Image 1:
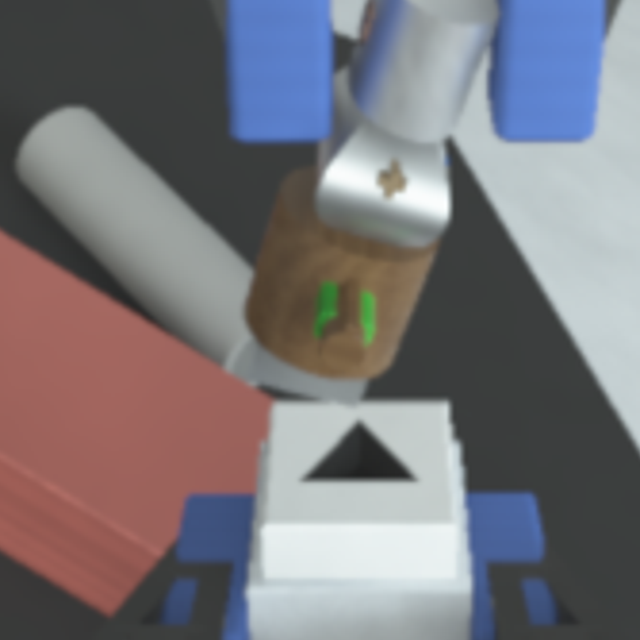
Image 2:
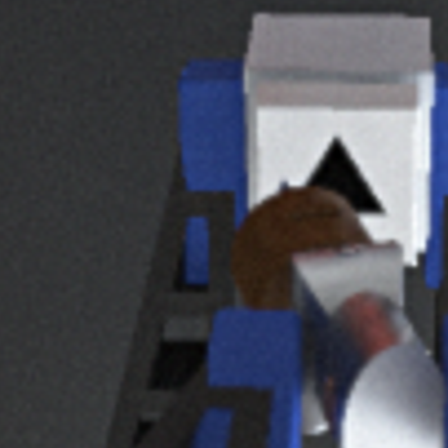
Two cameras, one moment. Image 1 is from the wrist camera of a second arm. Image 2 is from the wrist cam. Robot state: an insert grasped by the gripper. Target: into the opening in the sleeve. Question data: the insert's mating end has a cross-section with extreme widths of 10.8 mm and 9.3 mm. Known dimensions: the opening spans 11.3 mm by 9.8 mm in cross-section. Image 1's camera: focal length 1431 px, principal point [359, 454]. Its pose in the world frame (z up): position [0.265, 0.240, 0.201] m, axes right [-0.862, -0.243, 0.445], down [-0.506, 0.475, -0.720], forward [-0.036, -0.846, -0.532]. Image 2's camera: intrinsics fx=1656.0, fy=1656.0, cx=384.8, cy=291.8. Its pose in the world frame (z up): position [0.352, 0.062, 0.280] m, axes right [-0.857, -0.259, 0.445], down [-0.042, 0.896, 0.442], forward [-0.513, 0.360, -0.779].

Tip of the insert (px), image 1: [302, 376]
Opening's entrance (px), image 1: [359, 459]
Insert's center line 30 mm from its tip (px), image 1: [405, 88]
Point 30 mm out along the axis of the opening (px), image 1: [359, 184]
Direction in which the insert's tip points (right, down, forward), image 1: [-0.31, 0.76, 0.58]
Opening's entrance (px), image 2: [336, 188]
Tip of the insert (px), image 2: [284, 228]
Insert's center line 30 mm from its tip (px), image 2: [365, 371]
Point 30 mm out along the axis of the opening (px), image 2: [328, 326]
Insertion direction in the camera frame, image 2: [0.00, -0.51, 0.86]
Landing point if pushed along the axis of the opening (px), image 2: [288, 187]
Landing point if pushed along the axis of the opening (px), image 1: [304, 459]
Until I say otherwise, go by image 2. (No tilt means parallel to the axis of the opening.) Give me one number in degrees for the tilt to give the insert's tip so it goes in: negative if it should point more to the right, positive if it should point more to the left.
-17.8°
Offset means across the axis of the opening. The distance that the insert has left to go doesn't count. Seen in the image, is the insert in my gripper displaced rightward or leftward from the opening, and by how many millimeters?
Leftward, 5.4 mm
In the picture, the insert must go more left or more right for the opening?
More right
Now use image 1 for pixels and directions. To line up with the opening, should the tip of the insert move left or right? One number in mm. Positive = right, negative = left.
5.5
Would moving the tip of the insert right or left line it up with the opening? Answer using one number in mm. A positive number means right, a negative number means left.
5.5
